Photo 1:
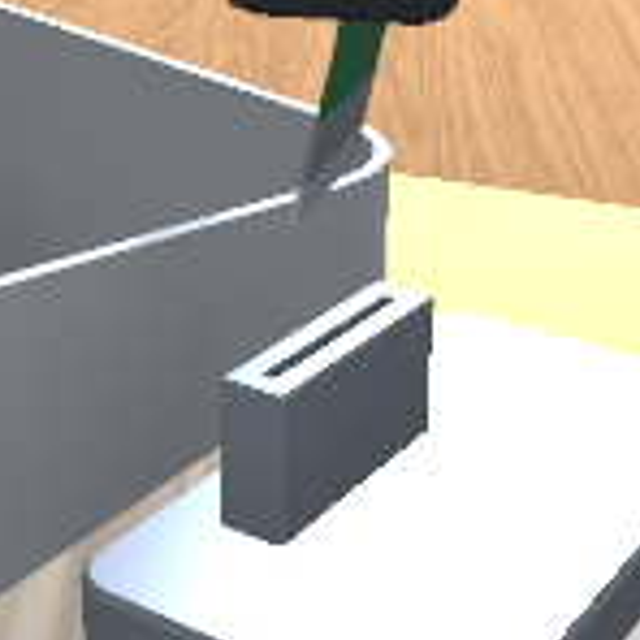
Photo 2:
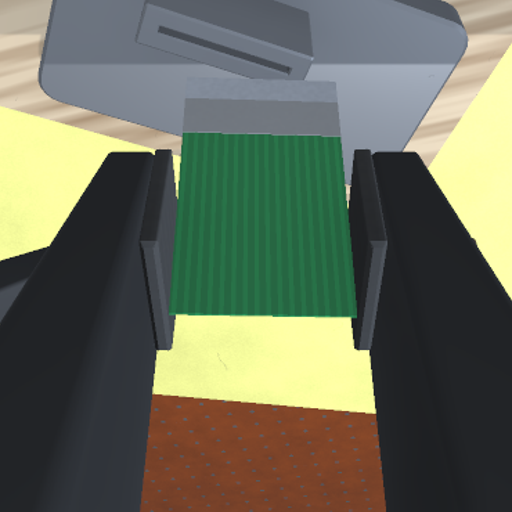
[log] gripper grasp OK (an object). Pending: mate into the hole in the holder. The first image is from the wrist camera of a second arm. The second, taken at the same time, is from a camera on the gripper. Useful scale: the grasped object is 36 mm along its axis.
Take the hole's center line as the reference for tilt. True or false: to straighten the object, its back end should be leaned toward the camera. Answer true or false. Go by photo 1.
false

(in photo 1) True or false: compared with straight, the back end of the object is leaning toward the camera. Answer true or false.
true

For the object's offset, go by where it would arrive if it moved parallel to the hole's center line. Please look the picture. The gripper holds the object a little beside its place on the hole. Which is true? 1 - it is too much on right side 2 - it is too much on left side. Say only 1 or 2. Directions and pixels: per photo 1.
2

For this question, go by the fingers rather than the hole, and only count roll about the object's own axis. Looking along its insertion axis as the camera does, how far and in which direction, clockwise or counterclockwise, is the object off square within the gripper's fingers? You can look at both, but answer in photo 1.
It's 3° clockwise off square in the fingers.

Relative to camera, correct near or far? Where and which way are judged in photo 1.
Near

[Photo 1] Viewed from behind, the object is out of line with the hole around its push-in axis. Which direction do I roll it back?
Clockwise

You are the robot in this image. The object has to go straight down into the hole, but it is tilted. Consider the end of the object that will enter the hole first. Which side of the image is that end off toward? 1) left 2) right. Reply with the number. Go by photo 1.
1
